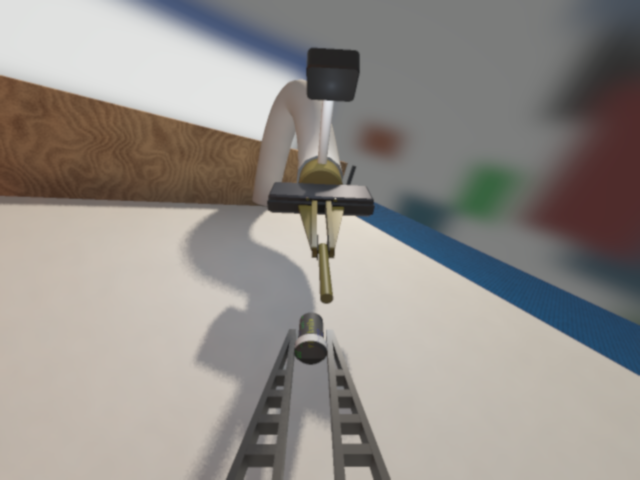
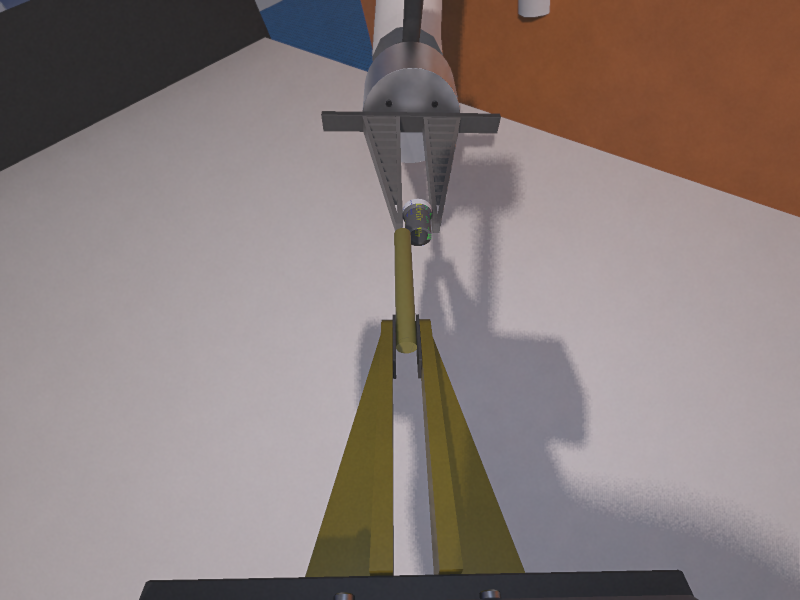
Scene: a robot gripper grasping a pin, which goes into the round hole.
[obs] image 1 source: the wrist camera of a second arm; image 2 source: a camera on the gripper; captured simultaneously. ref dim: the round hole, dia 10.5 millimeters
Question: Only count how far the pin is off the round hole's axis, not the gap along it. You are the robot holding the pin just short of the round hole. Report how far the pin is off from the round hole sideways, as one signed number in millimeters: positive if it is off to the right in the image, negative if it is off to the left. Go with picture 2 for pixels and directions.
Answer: -8.8 mm
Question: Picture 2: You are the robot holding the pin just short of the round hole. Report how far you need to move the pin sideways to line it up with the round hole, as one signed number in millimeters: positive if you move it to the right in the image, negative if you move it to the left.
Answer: +8.8 mm
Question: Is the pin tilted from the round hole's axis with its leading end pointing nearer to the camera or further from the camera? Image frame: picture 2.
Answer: Further
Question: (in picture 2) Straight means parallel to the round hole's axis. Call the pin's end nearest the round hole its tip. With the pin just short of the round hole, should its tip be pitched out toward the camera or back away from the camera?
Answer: Out toward the camera
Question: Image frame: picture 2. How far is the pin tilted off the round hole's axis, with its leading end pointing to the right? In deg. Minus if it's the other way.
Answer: 0
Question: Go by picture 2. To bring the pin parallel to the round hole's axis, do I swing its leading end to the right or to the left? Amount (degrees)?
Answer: 0 degrees
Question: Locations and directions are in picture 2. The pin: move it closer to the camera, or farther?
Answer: Farther
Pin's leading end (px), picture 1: (326, 298)
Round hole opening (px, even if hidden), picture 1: (311, 321)
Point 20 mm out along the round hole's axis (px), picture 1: (311, 300)
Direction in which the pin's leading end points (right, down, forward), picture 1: [0.02, 0.46, -0.89]
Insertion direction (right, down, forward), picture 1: [0.01, 0.41, -0.91]
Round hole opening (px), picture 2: (418, 236)
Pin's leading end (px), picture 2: (402, 234)
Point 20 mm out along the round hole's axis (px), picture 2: (420, 263)
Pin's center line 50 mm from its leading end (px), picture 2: (405, 307)
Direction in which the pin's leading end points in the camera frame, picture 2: [-0.02, -0.77, 0.64]
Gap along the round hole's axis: 9.1 mm
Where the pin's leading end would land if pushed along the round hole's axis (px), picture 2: (402, 222)
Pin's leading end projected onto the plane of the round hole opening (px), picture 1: (327, 308)
